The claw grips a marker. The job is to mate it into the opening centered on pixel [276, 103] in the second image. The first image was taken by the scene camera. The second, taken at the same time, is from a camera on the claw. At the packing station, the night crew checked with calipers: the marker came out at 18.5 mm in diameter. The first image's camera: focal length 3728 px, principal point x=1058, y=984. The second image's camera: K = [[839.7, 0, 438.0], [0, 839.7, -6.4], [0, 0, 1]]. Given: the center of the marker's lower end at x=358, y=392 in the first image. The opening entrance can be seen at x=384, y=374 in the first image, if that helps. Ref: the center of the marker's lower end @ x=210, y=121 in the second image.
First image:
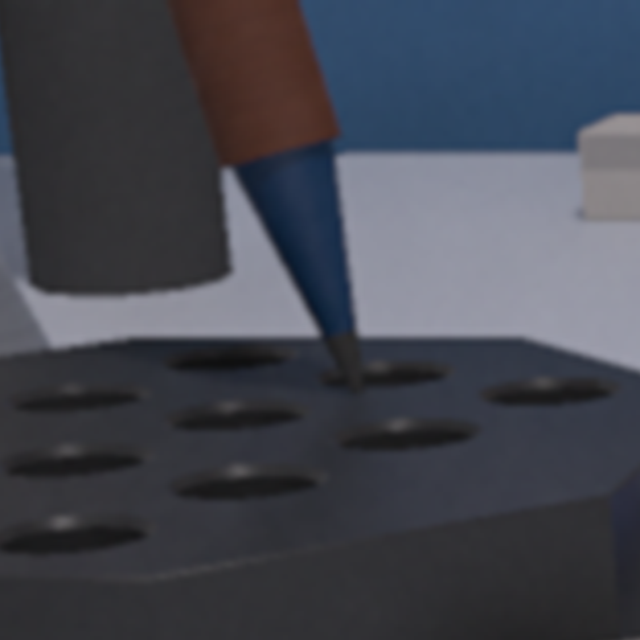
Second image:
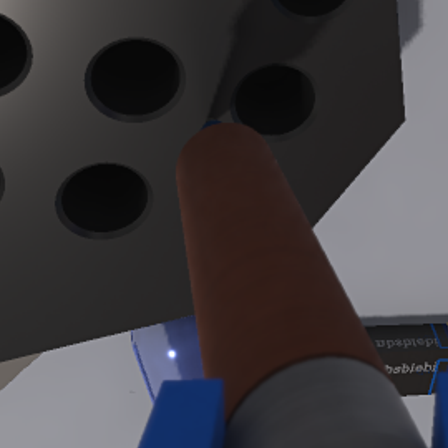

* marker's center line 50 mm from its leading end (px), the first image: x=251, y=59
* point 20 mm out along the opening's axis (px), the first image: x=372, y=242
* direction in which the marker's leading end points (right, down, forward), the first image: [0.27, 0.93, 0.23]
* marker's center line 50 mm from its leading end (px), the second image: x=232, y=192
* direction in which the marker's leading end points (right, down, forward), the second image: [-0.34, -0.11, 0.94]
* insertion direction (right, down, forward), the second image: [-0.29, -0.37, 0.88]
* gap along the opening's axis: 0.4 mm
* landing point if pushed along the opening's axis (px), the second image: x=210, y=121
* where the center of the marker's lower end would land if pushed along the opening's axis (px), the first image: x=358, y=395

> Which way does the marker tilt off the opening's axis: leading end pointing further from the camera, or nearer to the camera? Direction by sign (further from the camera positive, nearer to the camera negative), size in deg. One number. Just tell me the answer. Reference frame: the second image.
15

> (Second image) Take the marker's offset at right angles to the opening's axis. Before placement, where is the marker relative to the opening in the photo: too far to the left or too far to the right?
It's too far to the left.

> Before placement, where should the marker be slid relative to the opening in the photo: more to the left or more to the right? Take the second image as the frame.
It should be slid more to the right.

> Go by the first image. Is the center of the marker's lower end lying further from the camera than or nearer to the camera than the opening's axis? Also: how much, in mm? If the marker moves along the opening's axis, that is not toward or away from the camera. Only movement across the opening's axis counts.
nearer, 15.2 mm
